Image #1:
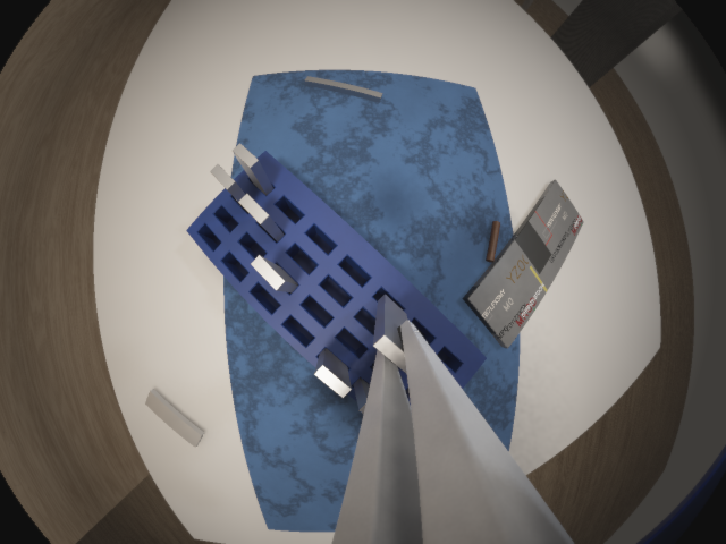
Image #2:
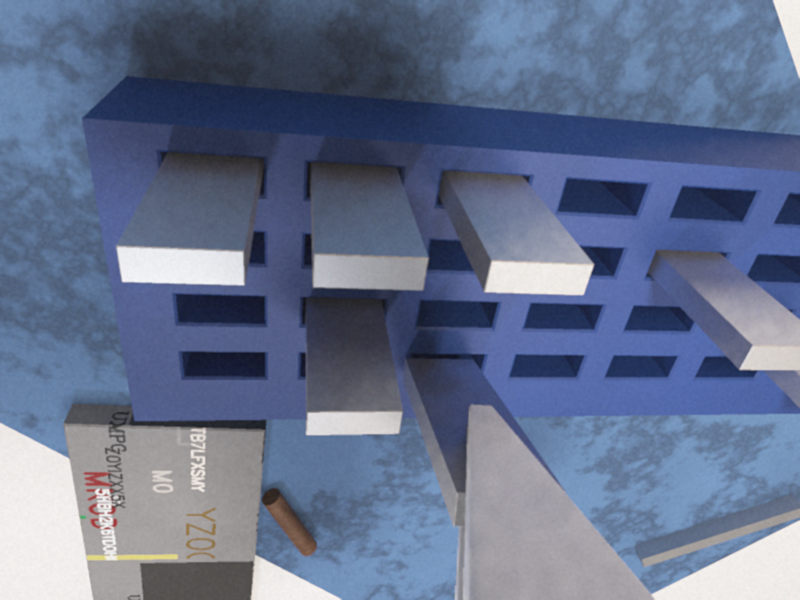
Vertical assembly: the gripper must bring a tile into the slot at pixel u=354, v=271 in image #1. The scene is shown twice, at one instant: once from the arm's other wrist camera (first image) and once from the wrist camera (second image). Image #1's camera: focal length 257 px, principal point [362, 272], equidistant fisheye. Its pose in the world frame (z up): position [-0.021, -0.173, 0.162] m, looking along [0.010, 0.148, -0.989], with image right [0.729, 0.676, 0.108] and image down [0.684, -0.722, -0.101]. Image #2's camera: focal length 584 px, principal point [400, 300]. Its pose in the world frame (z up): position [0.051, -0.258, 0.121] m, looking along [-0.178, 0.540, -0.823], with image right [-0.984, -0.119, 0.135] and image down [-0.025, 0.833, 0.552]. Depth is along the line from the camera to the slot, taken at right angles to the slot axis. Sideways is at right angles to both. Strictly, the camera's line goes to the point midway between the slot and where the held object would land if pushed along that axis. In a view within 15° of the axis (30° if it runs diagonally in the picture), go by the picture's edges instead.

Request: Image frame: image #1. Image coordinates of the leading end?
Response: [392, 307]
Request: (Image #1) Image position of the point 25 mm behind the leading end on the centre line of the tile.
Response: [393, 320]
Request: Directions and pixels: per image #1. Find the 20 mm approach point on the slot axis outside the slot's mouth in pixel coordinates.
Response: [357, 267]
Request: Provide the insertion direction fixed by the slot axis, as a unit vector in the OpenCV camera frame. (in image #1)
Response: [-0.11, 0.10, 0.99]
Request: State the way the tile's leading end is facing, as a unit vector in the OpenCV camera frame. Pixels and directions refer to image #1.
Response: [0.09, -0.17, 0.98]
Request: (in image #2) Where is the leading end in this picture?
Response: [438, 369]
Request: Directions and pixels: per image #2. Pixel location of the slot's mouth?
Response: [547, 367]
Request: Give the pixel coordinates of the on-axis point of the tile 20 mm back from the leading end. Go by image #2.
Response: [453, 399]
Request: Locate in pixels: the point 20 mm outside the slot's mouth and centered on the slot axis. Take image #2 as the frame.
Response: [573, 415]
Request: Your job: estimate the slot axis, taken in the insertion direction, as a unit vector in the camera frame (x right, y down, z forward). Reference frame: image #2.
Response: [-0.13, -0.55, 0.82]
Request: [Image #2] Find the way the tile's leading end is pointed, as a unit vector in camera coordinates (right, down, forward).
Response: [-0.13, -0.25, 0.96]
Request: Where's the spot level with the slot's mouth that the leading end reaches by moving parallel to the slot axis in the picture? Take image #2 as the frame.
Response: [436, 364]
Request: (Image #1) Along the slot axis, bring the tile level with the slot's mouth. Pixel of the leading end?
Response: [391, 307]
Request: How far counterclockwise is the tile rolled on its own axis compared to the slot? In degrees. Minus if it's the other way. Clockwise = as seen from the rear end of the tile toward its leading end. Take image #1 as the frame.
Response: 0
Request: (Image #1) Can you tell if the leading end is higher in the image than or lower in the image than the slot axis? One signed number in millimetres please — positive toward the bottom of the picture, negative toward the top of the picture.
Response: 24.1
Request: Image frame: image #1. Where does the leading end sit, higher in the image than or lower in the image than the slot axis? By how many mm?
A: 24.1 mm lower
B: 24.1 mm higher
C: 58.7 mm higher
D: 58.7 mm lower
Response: A
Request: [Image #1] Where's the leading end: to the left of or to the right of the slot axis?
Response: right
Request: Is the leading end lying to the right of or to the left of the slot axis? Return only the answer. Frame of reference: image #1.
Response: right
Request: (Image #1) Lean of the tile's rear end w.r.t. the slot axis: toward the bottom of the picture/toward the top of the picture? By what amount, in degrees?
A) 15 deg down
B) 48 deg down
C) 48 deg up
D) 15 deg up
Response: A
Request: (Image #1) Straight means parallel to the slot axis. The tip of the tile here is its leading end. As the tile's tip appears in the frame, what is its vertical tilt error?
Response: Tip tilted up
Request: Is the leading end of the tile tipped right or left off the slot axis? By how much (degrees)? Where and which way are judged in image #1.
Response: 11 deg right
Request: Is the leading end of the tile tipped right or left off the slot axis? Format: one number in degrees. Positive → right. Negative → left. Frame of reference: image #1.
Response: 11
